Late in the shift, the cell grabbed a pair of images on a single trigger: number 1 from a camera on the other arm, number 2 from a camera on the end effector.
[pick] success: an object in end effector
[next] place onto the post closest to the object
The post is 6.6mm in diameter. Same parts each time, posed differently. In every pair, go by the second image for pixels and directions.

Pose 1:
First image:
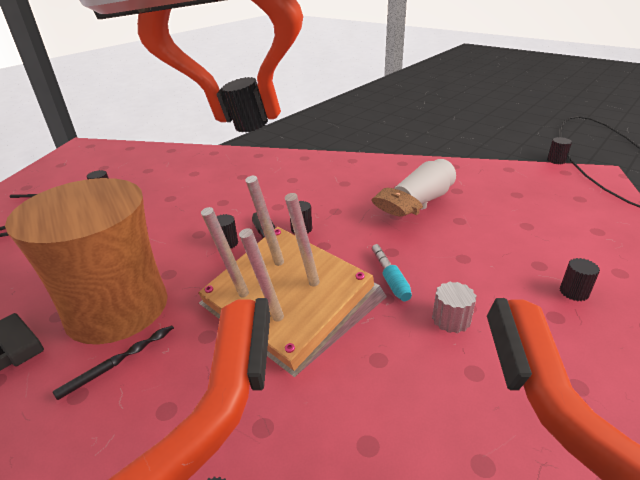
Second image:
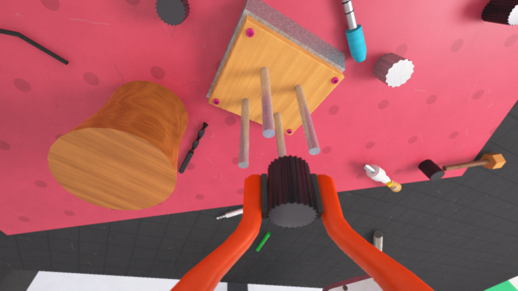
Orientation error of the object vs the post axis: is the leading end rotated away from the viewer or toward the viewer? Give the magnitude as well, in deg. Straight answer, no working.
Away, 4.6 degrees

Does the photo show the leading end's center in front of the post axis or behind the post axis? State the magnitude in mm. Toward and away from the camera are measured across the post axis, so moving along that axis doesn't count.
In front, 6.5 mm

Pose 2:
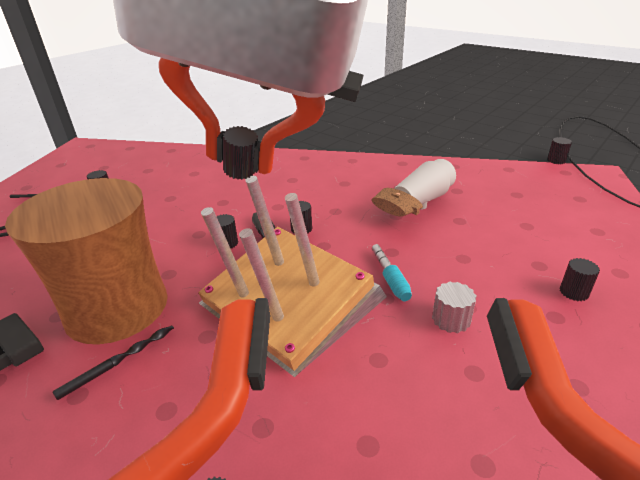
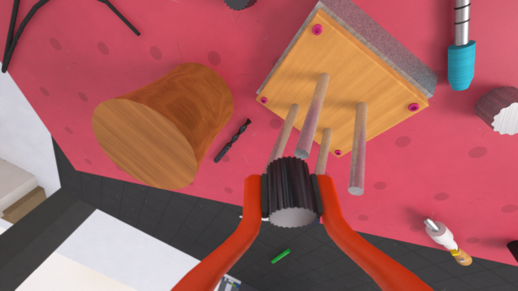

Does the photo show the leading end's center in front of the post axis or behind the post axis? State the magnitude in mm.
Behind, 2.2 mm
